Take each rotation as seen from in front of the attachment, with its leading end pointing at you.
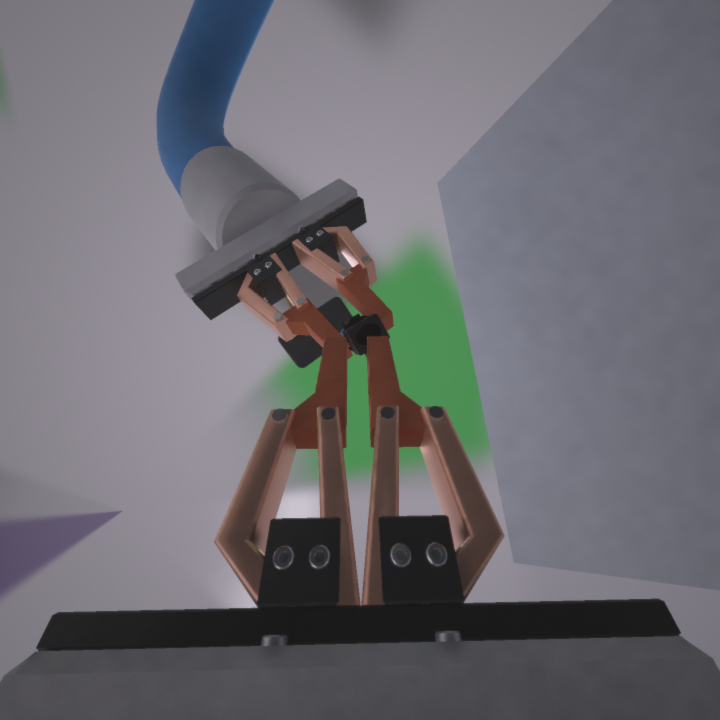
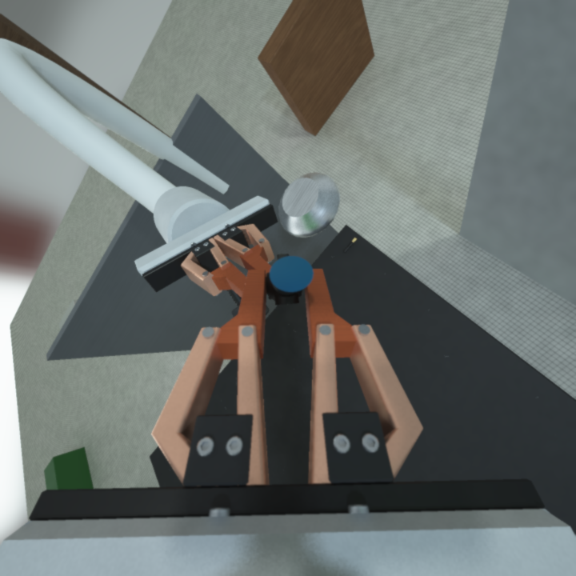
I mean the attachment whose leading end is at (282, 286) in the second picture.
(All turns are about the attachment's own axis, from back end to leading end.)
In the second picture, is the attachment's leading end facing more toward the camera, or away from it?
away
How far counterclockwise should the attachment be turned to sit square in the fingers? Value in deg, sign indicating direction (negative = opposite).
3.9
